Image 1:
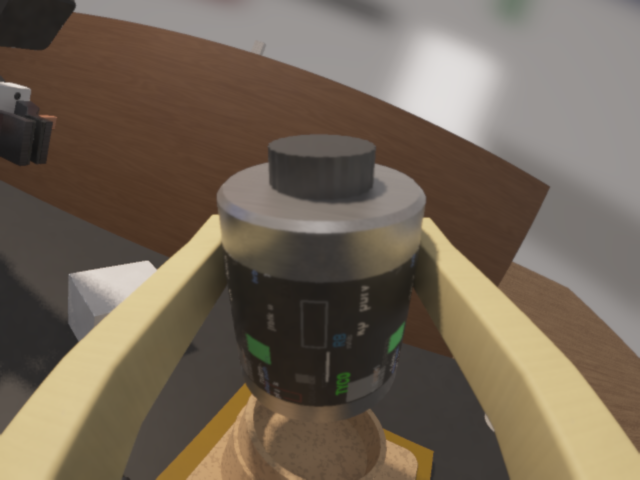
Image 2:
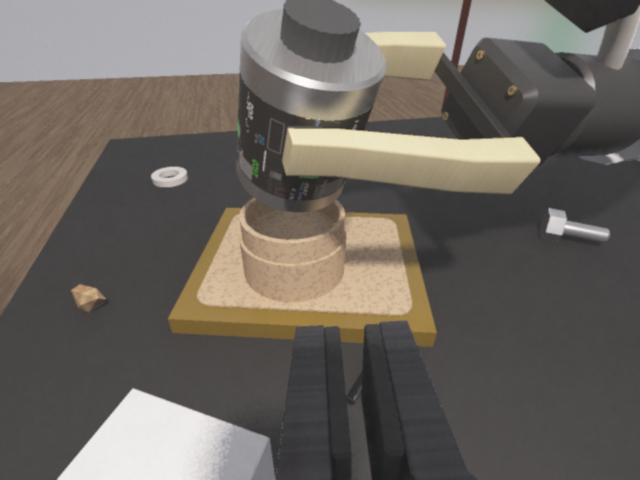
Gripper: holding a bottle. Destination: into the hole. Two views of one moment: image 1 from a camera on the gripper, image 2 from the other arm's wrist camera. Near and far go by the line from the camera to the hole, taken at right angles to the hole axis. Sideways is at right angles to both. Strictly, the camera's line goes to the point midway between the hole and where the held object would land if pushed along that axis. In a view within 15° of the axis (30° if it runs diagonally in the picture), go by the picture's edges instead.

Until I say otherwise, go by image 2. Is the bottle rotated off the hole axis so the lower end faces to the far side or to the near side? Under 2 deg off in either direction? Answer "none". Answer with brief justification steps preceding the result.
If it were straight, the bottle would be seen about 65° from end-on
It's seen about 47° from end-on
Its rear end leans 65 - 47 = 18° to the near side, so its lower end points to the far side
=> Far side
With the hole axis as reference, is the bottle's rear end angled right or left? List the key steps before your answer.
Lower end at [291, 173]
50 mm back along its center line: [305, 100]
If it were straight, that would be at [288, 85]
The difference has a component of 16.6 px right
At about 1.95 px/mm, that's 16.6 / 1.95 = 8.5 mm
Its rear end leans asin(8.5 / 50) = 10° that way, so its lower end points left
=> Right
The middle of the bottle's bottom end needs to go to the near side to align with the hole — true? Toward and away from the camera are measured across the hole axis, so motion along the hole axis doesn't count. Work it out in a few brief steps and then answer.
Image 2: lower end at [291, 173], hole at [292, 212]
Image 1: lower end at [318, 362], hole at [319, 426]
Let g be the gap along the axis, d the offset away from image 2's camera, and s the offset to the right in image 2
s ≈ 0.1 mm
In image 2 it looks 23.8 mm out along the axis: 0.86 g + 0.51 d = 23.8
In image 1 it looks -14.7 mm across the axis (right is positive): 0.98 d + 0.21 s = -14.7
Solving: g = 36.6 mm, d = -15.0 mm
=> No
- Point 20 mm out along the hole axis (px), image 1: [335, 401]
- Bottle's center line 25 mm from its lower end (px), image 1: [319, 317]
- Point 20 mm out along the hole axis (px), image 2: [291, 186]
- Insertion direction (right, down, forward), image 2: [-0.01, 0.82, 0.58]
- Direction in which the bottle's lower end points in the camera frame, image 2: [-0.21, 0.58, 0.79]
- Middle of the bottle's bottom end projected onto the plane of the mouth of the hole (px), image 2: [293, 224]
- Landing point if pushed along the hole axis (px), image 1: [290, 414]
